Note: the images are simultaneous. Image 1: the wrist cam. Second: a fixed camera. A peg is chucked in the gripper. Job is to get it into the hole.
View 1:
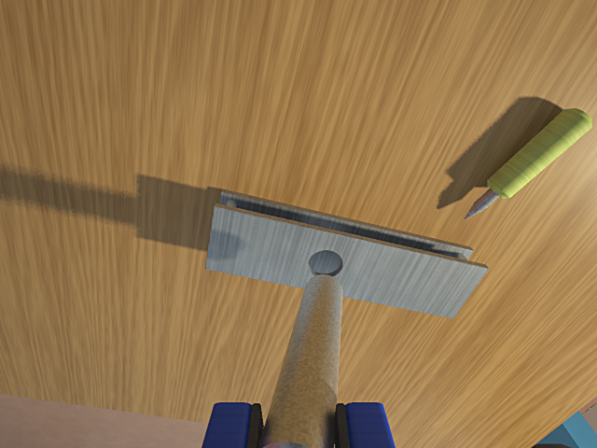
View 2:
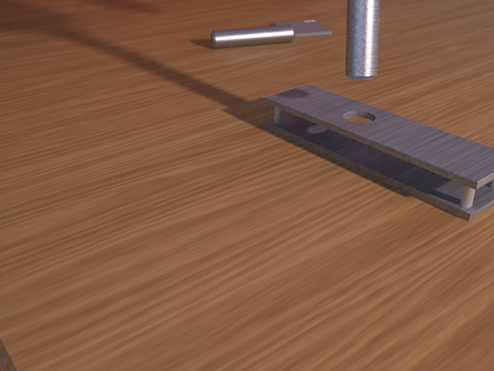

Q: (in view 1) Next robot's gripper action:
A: Tilt the peg's tail end 7.7 deg right and 13.6 deg away from the camera, pivoting on its tip. Shift the peg 1.8 mm right and 2.1 mm away from the camera. Then push it straight in.
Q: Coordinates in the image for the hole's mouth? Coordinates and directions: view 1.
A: (325, 264)
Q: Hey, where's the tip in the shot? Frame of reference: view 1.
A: (324, 289)
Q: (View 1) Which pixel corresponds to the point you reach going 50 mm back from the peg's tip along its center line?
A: (308, 380)
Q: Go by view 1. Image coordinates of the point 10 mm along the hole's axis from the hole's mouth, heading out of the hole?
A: (327, 278)
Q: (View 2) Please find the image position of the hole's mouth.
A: (359, 116)
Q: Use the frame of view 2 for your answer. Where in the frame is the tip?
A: (360, 79)
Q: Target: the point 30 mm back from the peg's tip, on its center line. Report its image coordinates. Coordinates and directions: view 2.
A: (362, 18)
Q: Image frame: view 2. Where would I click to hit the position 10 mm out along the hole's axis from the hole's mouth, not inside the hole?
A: (361, 98)
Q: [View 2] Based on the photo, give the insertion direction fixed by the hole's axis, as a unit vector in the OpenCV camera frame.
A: [0.01, 0.87, 0.49]
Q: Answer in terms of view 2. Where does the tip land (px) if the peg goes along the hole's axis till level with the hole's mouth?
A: (357, 114)
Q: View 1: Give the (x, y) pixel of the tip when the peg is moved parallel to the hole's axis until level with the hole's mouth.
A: (321, 261)
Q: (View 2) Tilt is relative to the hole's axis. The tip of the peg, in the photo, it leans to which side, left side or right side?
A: right
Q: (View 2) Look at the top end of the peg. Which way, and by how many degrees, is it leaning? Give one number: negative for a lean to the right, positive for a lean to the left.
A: +3.6°
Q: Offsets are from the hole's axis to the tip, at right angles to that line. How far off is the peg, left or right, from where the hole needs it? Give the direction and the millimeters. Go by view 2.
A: 1.2 mm left
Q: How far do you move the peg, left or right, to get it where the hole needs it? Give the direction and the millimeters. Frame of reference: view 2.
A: 1.2 mm right
